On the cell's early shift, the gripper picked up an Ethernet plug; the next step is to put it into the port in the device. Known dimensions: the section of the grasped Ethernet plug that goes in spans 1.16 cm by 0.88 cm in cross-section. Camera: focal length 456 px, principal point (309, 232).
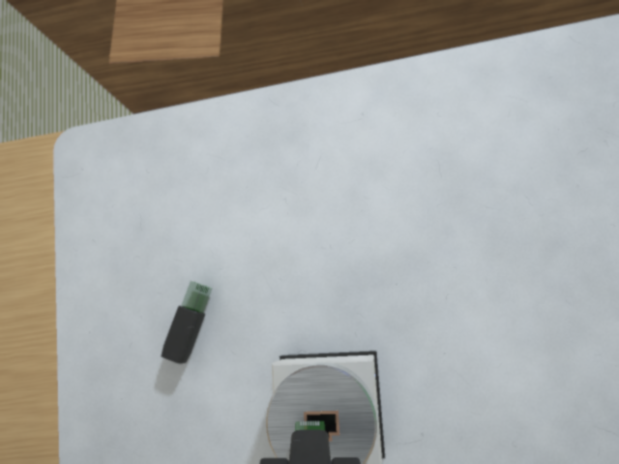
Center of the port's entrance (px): (321, 423)
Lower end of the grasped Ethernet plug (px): (309, 429)
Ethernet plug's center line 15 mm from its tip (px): (309, 446)
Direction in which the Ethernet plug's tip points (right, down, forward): [0.00, 0.00, 1.00]
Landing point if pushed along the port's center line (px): (311, 426)
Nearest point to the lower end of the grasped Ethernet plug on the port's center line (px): (320, 425)
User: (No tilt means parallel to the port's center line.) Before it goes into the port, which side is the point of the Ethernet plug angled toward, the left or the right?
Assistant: It's angled toward the left.
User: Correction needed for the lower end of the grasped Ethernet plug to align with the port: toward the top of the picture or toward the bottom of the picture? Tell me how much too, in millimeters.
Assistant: Up, 1.4 mm
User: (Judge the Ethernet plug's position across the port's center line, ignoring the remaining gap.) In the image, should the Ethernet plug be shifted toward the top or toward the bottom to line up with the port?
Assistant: Toward the top
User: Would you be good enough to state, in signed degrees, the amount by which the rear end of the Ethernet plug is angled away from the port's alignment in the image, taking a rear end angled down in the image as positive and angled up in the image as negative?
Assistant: +12°
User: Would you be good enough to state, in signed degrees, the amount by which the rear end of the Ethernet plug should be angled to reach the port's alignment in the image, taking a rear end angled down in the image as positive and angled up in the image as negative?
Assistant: -12°
